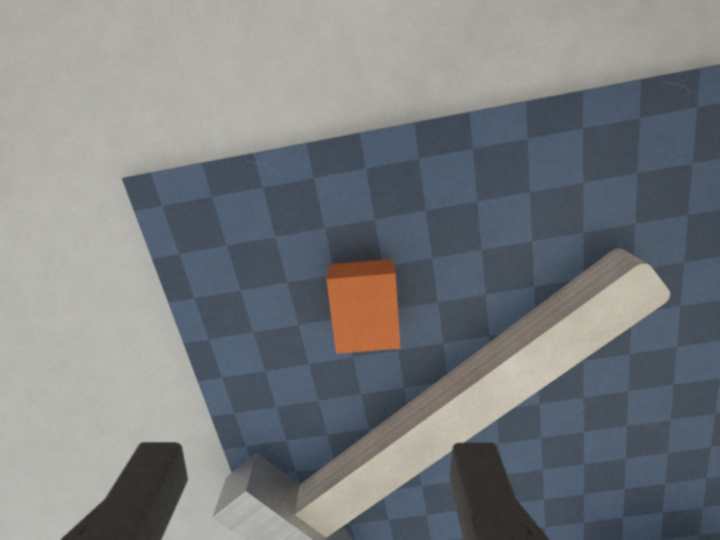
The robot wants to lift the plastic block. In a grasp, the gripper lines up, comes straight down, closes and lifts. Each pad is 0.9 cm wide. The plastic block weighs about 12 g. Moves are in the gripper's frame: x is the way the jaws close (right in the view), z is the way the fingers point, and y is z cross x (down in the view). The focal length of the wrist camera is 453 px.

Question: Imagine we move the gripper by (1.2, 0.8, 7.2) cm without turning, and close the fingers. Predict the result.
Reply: The fingers miss it, and close on air.
